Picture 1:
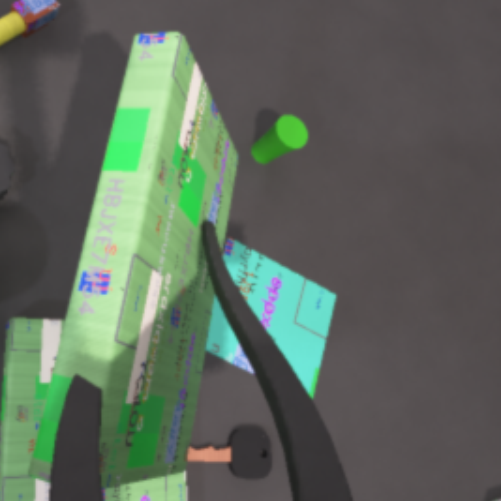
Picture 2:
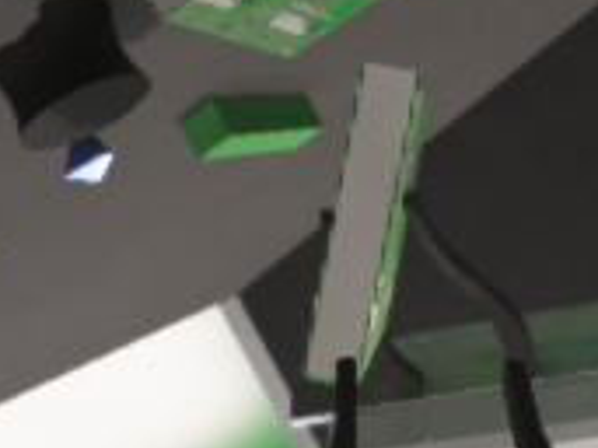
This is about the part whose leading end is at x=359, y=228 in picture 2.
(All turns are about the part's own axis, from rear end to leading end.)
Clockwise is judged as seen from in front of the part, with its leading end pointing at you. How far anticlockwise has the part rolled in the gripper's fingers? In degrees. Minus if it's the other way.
-23.5
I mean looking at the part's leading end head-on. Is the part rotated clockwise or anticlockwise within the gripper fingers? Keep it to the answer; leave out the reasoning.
clockwise
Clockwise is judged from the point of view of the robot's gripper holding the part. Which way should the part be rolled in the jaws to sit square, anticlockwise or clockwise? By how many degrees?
clockwise, 23.5°
